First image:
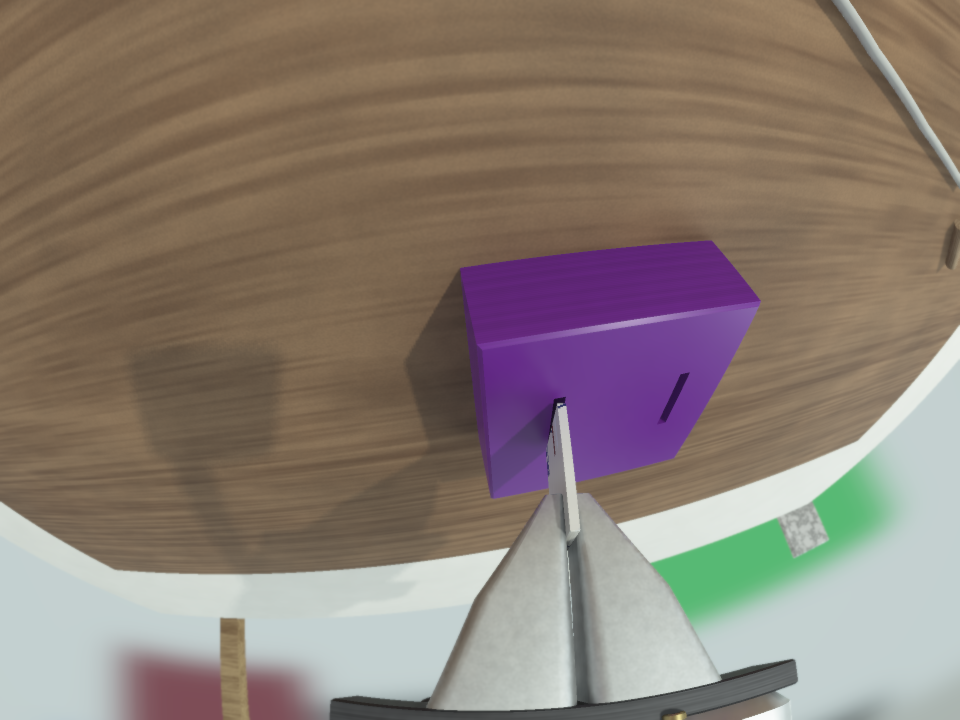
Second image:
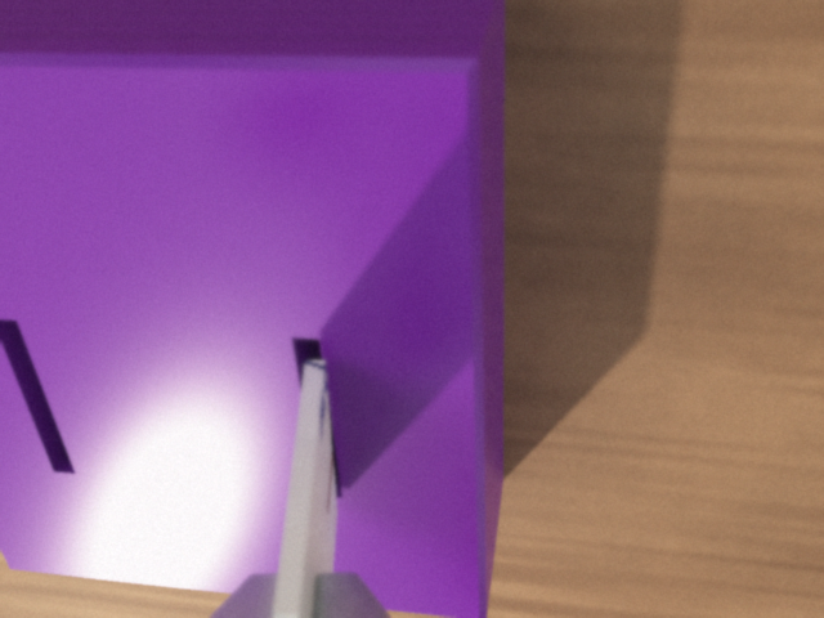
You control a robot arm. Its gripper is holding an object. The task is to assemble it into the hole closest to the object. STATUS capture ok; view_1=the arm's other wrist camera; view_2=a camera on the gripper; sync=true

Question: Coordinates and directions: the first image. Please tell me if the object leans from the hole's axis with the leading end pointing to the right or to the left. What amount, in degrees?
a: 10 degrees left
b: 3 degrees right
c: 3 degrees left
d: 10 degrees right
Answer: d
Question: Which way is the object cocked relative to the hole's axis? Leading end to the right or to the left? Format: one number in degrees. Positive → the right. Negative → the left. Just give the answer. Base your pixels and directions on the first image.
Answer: 10
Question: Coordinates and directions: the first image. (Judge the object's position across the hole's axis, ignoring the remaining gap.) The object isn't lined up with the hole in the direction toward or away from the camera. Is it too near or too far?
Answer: Too near
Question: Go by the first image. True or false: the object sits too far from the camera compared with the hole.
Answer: False
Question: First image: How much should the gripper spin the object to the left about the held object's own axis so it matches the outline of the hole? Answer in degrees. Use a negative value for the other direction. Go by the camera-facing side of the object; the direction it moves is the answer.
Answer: 3
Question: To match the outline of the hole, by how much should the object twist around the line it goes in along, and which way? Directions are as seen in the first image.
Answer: Anticlockwise, 3°.
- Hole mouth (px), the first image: (555, 424)
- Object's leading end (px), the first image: (555, 428)
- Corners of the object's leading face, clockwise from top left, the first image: (557, 402), (565, 402), (553, 450), (545, 450)
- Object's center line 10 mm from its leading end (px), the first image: (558, 462)
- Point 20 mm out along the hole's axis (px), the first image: (576, 492)
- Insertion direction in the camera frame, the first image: [-0.17, -0.75, 0.64]
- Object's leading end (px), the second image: (322, 440)
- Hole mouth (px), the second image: (318, 423)
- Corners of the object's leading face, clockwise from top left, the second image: (305, 359), (325, 359), (337, 510), (320, 511)
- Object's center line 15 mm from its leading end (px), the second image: (312, 545)
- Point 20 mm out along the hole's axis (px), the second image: (269, 563)
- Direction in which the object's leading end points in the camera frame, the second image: [-0.01, -0.60, 0.80]
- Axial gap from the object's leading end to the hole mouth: 1.7 mm
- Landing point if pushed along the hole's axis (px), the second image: (326, 429)
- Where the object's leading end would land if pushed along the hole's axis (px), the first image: (553, 423)
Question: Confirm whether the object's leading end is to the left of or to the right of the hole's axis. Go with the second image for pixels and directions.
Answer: Right
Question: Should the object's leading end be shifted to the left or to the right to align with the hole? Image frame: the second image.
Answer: Left
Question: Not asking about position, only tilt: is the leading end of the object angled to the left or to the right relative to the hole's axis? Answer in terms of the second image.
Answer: Left
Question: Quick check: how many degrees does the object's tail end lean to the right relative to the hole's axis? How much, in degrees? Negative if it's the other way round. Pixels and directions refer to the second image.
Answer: 9
